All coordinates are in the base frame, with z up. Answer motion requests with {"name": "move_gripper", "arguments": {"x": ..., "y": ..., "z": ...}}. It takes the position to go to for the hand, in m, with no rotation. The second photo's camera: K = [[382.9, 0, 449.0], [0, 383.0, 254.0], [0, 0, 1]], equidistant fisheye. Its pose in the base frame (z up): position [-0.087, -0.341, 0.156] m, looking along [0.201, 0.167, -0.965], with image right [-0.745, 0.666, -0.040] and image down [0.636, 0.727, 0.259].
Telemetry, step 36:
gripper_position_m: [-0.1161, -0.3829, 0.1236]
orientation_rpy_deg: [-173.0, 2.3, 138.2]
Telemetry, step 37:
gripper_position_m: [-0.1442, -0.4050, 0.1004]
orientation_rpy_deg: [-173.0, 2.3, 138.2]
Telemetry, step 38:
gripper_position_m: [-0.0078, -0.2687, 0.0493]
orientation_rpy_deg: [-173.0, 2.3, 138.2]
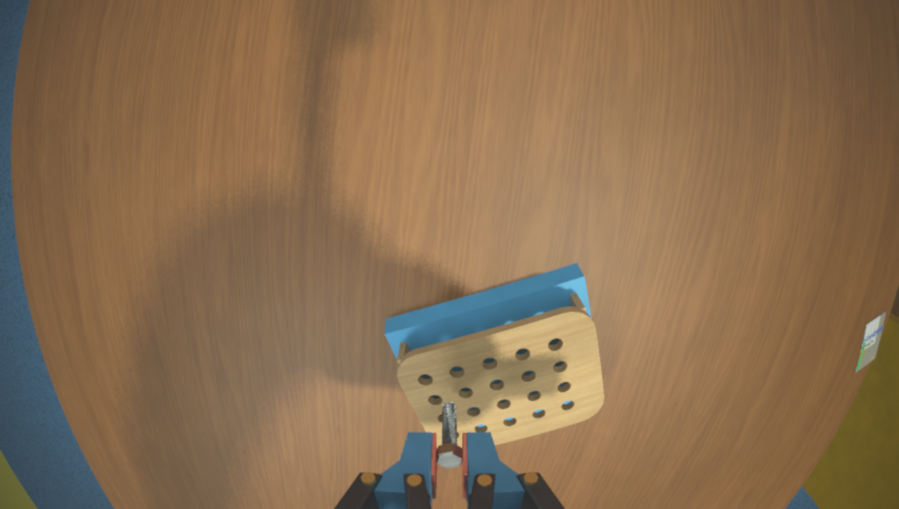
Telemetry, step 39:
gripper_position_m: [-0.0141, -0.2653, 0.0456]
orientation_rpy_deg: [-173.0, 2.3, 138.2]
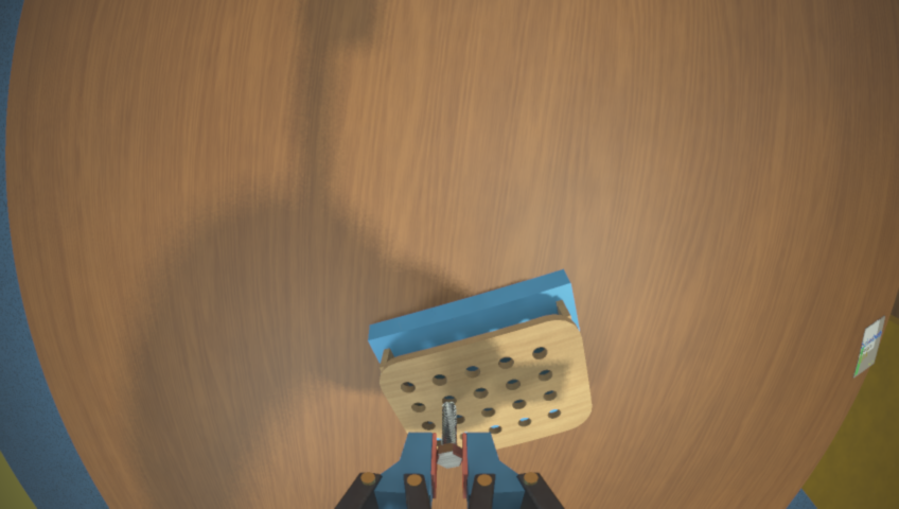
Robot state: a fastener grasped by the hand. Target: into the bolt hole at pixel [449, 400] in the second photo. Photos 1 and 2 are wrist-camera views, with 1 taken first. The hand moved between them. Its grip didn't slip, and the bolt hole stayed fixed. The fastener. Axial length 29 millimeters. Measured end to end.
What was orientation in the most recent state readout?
[-173.0, 2.3, 138.2]

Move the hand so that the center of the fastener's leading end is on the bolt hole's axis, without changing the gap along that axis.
{"name": "move_gripper", "arguments": {"x": -0.0141, "y": -0.2653, "z": 0.0456}}

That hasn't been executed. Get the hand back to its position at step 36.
{"name": "move_gripper", "arguments": {"x": -0.1161, "y": -0.3829, "z": 0.1236}}
